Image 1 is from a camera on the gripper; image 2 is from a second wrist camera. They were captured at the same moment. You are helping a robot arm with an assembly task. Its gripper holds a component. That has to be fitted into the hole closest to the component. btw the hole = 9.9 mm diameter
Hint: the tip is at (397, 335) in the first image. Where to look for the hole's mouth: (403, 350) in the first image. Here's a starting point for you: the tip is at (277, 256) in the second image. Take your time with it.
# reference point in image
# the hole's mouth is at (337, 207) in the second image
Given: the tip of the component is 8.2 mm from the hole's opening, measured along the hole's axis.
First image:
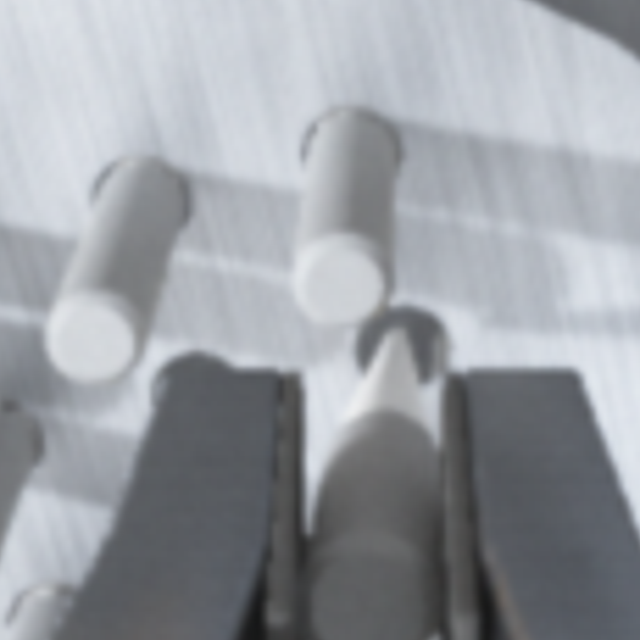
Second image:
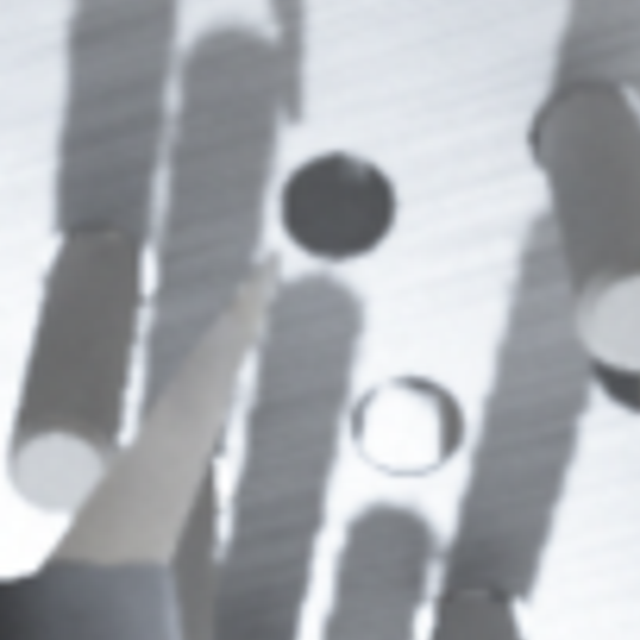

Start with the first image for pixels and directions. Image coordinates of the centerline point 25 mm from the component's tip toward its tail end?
(391, 385)
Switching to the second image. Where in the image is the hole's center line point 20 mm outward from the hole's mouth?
(339, 305)
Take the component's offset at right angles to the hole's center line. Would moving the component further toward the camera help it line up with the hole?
Yes
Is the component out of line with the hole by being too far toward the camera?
No
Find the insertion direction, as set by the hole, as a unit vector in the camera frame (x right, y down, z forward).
[0.11, -0.41, 0.90]
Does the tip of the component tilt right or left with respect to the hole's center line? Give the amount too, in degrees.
12° right
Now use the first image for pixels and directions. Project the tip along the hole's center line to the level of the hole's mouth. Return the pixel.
(397, 304)
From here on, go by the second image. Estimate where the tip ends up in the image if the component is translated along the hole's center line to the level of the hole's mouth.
(278, 217)
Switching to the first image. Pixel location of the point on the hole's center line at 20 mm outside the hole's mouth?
(403, 434)
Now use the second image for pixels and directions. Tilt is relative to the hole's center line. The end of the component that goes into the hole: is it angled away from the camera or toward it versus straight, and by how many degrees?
Toward the camera, 2°
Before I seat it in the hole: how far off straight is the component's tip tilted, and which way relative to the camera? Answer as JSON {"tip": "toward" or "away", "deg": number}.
{"tip": "toward", "deg": 2}
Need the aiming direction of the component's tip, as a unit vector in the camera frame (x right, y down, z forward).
[0.32, -0.43, 0.84]
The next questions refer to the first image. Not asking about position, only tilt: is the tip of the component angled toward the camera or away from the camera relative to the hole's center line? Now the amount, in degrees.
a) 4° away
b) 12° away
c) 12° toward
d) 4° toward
b
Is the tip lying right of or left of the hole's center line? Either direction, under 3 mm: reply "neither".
neither
